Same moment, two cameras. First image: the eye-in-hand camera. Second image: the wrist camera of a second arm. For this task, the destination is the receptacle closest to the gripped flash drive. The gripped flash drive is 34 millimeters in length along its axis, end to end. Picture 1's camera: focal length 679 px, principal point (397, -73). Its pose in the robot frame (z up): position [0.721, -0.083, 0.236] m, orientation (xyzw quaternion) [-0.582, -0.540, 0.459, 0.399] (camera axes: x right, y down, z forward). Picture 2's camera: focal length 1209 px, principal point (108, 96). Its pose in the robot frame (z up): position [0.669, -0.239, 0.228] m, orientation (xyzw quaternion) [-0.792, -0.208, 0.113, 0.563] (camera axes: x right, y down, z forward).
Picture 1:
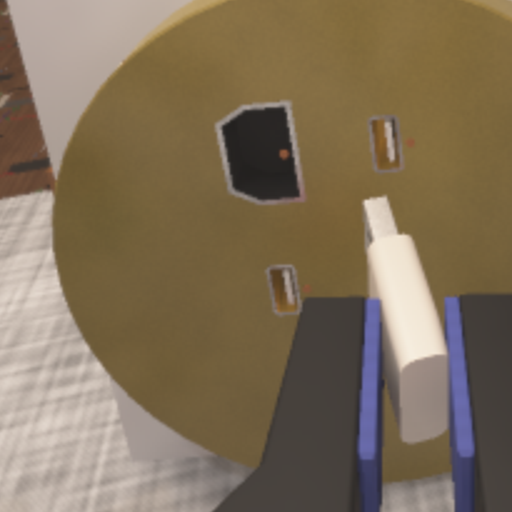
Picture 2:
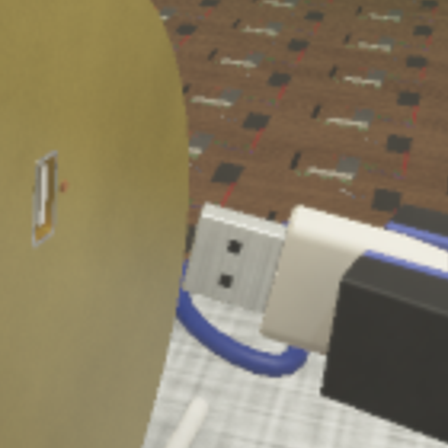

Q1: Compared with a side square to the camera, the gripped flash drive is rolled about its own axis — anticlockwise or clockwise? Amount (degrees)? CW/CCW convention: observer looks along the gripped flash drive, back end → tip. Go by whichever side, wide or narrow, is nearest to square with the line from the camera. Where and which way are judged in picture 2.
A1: 24 deg anticlockwise
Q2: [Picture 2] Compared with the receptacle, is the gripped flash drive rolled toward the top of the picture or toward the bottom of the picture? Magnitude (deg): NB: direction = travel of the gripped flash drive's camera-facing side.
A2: 4 deg up
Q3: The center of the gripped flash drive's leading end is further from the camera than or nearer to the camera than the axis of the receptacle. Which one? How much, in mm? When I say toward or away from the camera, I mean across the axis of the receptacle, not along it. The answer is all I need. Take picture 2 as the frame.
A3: 1.2 mm nearer
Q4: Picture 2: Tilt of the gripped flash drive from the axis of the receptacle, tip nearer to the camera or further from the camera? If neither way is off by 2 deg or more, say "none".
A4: nearer
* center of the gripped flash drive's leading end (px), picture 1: (375, 222)
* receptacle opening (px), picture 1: (386, 144)
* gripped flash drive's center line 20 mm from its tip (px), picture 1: (402, 316)
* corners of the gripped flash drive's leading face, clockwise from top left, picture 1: (362, 199), (386, 194), (388, 243), (364, 248)
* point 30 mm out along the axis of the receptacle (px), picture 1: (382, 239)
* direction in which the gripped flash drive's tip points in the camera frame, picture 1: [-0.24, -0.36, 0.90]
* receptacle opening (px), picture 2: (45, 198)
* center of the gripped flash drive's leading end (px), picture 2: (193, 246)
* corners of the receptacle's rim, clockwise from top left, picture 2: (37, 165), (55, 153), (52, 230), (34, 243)
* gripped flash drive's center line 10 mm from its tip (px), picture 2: (262, 266)
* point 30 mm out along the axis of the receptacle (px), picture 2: (231, 249)
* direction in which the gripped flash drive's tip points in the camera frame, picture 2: [-0.95, -0.26, 0.16]
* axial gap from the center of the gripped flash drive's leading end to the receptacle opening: 24.8 mm
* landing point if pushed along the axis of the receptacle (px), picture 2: (40, 203)
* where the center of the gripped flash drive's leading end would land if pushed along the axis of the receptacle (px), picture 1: (379, 146)
